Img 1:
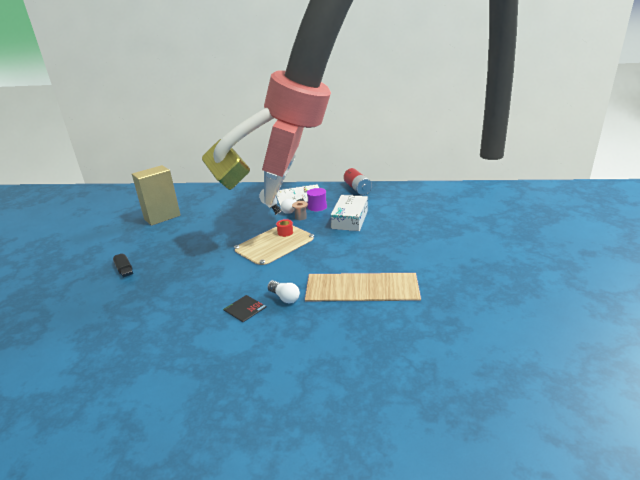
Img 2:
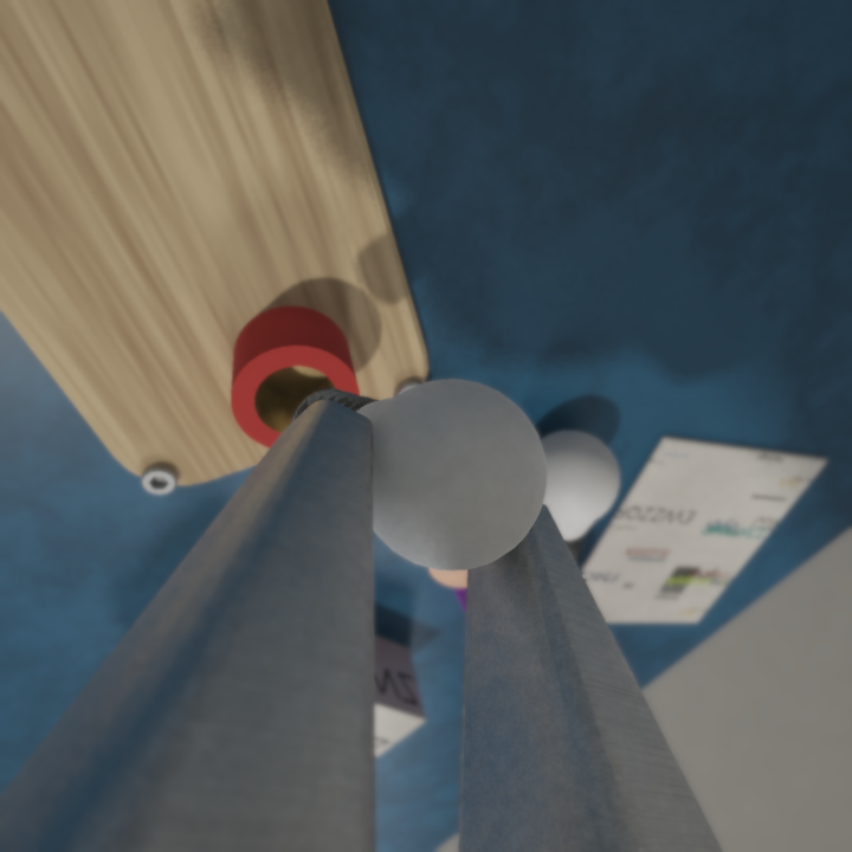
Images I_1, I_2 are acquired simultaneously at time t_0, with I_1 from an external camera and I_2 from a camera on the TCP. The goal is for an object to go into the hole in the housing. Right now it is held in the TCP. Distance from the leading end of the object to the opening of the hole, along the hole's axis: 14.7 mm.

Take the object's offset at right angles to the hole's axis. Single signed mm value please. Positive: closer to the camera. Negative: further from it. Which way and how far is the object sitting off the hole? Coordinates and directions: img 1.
-2
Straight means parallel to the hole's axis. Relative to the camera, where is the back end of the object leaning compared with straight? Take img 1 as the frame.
Away from the camera
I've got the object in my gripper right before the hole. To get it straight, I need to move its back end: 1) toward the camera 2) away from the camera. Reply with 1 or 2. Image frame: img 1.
1
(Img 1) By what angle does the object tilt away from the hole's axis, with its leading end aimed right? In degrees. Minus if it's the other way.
27
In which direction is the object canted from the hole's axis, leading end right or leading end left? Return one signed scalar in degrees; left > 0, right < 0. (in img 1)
-27
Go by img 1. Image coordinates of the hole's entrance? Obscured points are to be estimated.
(284, 223)
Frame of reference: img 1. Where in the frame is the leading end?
(278, 212)
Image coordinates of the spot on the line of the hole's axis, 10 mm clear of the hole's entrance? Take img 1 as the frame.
(283, 216)
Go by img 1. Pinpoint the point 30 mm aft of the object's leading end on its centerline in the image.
(265, 192)
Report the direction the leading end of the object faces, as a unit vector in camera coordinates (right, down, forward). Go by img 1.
[0.54, 0.83, 0.15]
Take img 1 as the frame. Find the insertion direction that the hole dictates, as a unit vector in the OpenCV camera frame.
[0.06, 0.86, 0.50]
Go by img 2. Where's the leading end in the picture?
(325, 429)
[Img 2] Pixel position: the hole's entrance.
(297, 402)
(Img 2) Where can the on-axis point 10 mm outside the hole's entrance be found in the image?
(300, 438)
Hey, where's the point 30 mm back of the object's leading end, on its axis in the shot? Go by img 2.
(483, 485)
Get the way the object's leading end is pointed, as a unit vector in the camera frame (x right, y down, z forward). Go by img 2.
[-0.67, -0.19, 0.72]
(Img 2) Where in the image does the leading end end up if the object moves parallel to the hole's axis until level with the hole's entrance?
(316, 375)
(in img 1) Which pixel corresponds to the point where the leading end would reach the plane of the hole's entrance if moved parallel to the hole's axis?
(279, 223)
